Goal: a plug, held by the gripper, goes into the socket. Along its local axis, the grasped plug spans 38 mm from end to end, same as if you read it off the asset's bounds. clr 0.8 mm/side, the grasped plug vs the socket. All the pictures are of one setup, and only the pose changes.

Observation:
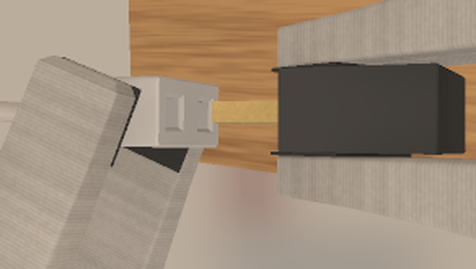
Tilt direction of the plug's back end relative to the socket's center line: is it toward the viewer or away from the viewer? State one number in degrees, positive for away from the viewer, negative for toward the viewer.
0
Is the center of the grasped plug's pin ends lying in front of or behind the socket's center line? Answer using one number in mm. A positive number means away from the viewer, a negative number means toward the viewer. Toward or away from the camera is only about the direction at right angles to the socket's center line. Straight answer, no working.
0
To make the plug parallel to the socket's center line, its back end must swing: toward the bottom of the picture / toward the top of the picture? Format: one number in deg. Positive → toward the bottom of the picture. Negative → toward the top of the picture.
0
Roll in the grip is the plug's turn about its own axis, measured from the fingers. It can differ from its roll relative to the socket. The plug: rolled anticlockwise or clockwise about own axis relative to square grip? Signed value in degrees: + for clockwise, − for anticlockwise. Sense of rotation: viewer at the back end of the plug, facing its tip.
0
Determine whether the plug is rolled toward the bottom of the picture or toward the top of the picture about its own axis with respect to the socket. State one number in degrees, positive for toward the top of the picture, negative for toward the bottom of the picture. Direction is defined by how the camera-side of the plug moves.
0
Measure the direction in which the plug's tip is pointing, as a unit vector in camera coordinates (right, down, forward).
[-0.88, 0.01, 0.47]

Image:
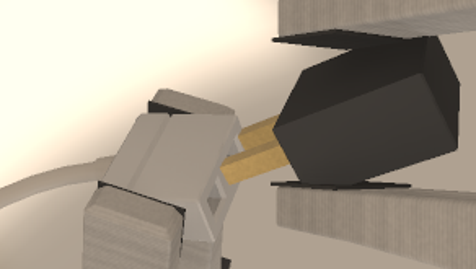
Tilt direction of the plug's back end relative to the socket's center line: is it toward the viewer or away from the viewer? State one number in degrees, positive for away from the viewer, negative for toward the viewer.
-4
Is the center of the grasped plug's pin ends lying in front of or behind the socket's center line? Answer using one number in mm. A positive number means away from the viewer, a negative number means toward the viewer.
-14
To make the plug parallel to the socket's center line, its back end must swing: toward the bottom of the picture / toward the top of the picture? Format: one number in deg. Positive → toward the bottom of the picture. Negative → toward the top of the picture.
+21
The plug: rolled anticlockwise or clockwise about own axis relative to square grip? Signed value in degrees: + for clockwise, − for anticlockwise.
-28
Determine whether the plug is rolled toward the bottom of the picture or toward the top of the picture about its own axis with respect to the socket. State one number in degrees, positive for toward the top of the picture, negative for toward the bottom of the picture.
+16
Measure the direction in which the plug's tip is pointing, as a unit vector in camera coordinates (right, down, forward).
[-0.82, 0.34, 0.46]

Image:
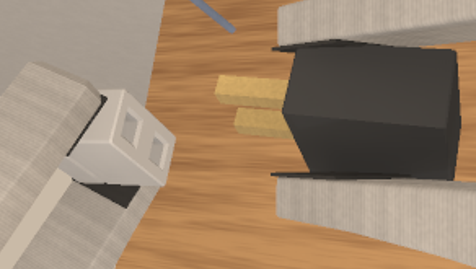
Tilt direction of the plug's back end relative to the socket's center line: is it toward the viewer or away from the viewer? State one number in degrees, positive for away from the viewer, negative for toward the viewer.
+5
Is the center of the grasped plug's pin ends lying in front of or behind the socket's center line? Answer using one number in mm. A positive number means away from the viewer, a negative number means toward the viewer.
-15
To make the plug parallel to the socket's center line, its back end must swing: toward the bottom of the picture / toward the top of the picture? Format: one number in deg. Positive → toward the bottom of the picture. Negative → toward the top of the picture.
-5
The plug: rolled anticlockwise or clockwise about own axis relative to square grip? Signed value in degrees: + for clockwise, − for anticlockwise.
+25
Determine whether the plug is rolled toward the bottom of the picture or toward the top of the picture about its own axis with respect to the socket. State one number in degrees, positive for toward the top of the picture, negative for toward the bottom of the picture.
+1
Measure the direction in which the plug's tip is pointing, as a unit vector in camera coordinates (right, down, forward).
[-0.91, -0.09, 0.40]

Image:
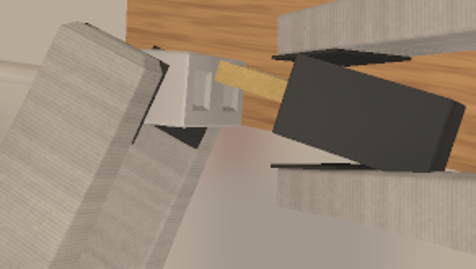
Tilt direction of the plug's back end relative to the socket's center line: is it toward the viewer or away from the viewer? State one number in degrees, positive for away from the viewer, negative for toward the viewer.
+3
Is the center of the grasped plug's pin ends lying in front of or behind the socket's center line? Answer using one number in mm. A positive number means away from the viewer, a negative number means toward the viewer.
+4
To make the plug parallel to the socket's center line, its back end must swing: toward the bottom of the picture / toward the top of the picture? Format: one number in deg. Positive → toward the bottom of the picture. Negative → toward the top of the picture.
-13
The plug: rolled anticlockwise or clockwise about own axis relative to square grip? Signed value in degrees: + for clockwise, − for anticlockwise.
-1
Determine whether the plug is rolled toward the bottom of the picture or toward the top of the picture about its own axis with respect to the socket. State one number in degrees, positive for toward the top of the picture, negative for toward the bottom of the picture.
+2
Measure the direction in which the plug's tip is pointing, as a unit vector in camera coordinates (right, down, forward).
[-0.87, -0.30, 0.39]

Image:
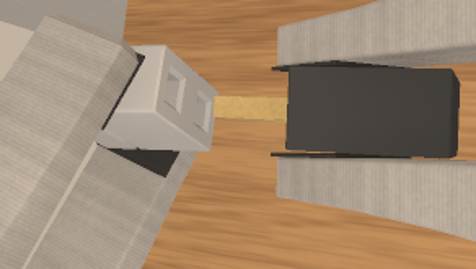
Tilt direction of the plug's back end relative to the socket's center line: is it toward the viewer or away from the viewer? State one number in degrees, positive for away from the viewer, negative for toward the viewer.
+4
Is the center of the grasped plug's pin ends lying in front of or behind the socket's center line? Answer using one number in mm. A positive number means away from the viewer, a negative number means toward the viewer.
+2
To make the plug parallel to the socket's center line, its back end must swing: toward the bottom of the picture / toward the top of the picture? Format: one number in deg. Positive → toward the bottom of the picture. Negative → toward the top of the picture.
-2
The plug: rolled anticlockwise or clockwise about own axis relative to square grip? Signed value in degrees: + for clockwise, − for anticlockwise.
0
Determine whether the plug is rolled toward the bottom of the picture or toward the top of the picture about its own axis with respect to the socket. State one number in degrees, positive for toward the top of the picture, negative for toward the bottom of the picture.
-16
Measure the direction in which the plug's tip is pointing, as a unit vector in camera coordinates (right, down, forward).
[-0.93, -0.03, 0.37]

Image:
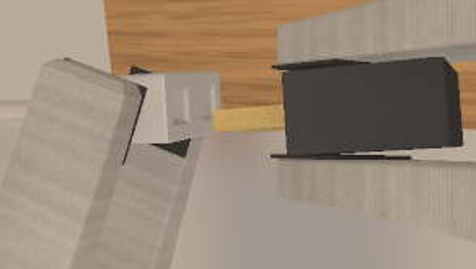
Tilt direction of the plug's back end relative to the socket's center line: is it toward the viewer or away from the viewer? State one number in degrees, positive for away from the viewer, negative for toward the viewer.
+3
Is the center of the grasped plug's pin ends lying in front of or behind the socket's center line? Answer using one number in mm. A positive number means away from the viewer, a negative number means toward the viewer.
-4
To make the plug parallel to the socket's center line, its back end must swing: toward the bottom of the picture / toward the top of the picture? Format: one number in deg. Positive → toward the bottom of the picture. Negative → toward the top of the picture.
+3
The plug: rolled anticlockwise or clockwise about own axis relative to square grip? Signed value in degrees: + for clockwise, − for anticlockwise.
0
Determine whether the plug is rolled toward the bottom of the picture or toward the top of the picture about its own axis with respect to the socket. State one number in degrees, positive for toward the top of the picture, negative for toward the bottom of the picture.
+6
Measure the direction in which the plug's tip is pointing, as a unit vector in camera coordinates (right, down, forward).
[-0.91, 0.08, 0.40]

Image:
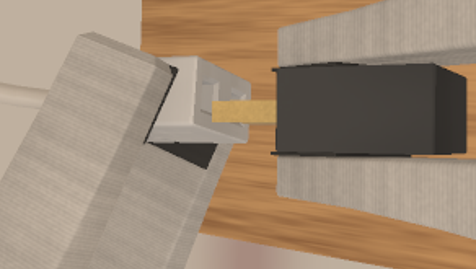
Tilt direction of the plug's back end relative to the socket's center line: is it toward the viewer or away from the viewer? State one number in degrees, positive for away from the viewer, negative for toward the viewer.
-1
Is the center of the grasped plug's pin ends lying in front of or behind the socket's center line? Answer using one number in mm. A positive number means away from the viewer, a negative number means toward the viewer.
-2
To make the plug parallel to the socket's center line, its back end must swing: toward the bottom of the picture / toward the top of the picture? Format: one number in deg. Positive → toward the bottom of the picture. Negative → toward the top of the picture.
0
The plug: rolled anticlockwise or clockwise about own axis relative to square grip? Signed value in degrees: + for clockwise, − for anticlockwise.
0
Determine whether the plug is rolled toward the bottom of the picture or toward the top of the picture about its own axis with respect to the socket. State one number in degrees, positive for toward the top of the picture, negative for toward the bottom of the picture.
-7
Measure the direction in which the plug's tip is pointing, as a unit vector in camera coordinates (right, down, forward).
[-0.87, 0.01, 0.50]

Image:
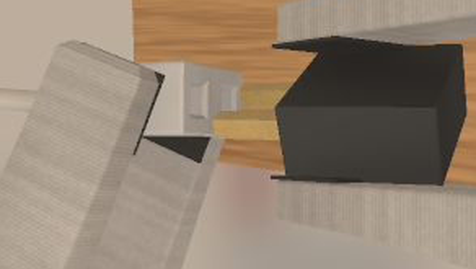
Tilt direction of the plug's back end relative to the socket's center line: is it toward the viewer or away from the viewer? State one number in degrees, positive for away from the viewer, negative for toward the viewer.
0
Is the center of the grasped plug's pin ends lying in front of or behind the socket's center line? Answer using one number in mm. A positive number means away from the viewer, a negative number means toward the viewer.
+3
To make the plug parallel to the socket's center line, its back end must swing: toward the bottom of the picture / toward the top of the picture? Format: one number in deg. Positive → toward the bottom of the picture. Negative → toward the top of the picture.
-1
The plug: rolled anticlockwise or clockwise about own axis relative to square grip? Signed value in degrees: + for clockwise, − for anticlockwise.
-28
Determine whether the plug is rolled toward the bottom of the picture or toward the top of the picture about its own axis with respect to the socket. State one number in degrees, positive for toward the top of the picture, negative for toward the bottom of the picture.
-28
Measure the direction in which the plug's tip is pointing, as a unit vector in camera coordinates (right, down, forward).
[-0.88, -0.01, 0.48]
